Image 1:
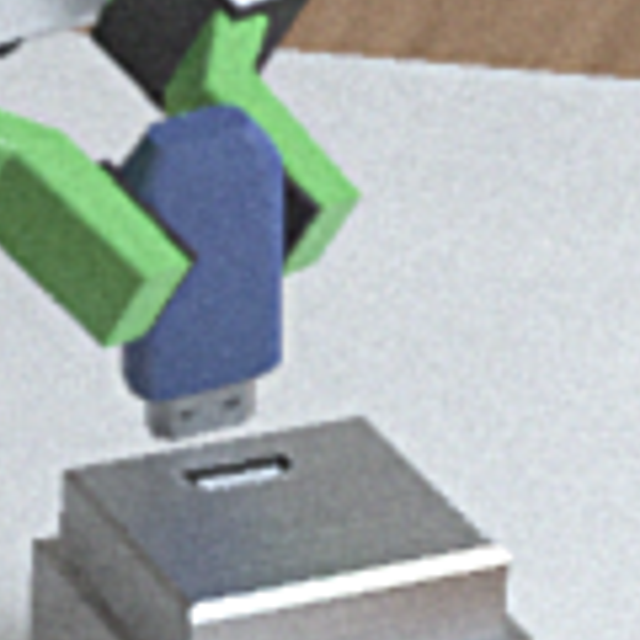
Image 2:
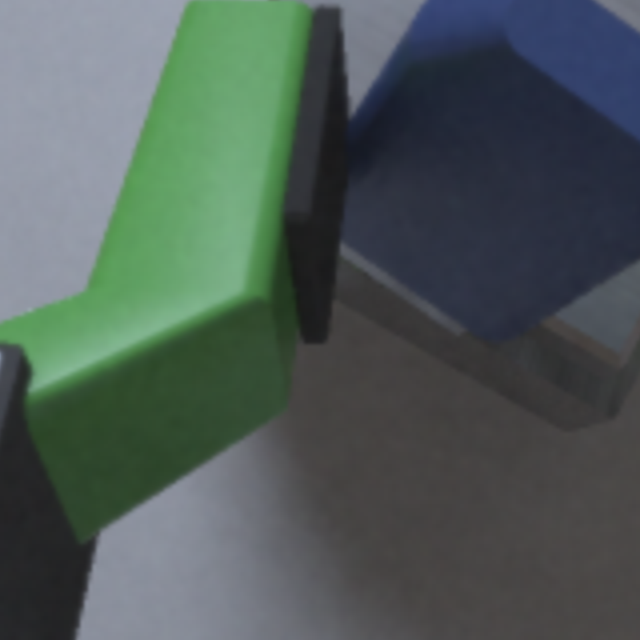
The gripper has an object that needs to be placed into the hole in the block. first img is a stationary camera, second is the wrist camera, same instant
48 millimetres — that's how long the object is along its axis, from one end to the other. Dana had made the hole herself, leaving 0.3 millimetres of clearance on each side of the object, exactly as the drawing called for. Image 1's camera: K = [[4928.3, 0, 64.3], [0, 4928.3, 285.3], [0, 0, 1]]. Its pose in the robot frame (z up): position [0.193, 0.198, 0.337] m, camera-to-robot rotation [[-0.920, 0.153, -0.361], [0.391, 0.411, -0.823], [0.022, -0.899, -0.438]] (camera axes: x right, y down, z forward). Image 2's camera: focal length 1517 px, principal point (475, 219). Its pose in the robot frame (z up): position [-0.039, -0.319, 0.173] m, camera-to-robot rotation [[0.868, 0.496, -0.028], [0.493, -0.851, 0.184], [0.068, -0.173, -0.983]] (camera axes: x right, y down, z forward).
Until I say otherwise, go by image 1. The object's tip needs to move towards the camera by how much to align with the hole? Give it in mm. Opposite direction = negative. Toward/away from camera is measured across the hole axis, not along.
10.3
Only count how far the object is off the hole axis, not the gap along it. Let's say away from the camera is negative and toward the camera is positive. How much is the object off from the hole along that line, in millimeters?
-10.3 mm
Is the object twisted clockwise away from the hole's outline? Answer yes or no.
Yes
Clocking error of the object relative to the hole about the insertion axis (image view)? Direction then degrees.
CW 3 deg
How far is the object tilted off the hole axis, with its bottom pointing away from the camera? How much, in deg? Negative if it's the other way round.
13
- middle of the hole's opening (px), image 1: (239, 471)
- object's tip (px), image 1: (202, 423)
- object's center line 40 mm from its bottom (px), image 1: (198, 175)
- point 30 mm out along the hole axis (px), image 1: (248, 255)
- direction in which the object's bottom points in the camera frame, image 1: [0.03, 0.77, 0.63]
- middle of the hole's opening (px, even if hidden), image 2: (470, 156)
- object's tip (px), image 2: (402, 267)
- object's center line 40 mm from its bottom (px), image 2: (561, 109)
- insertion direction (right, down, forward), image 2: [-0.07, 0.17, 0.98]
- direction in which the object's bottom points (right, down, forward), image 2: [-0.28, 0.26, 0.92]
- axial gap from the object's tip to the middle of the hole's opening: 1.2 mm
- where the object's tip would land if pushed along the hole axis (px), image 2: (402, 269)
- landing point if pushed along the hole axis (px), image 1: (202, 431)
